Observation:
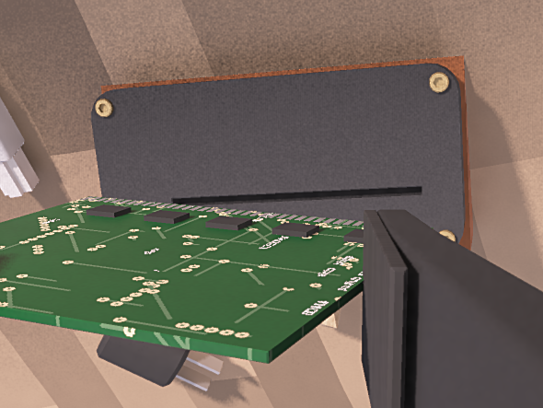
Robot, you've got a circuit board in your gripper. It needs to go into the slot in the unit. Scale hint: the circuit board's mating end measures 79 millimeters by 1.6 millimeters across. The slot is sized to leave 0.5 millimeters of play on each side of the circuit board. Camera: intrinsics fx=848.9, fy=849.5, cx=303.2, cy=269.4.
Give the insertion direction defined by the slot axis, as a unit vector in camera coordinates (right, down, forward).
[0.22, -0.25, 0.94]

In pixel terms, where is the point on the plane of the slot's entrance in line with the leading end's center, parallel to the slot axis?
(330, 158)

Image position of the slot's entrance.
(292, 197)

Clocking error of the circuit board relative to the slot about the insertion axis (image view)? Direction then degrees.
CW 5 deg

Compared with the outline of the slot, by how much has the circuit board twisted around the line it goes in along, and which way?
Clockwise, 5°.

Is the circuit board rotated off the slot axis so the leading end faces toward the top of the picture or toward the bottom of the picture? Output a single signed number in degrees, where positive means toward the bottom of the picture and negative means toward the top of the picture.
-2

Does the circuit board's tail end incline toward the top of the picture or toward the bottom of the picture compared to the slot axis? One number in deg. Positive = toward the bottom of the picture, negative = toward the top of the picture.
2

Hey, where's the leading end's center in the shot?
(245, 214)

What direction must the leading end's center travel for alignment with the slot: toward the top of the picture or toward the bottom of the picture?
down

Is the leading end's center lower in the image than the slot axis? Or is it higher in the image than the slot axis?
higher

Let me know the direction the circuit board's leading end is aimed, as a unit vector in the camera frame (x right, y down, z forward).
[0.43, -0.27, 0.86]

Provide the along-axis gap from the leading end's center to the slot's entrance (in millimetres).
91.5 mm

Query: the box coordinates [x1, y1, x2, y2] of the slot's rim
[174, 186, 419, 206]

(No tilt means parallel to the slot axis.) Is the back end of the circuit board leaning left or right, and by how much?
Left, 13°

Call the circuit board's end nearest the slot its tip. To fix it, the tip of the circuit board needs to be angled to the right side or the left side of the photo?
It needs to be angled to the left side.
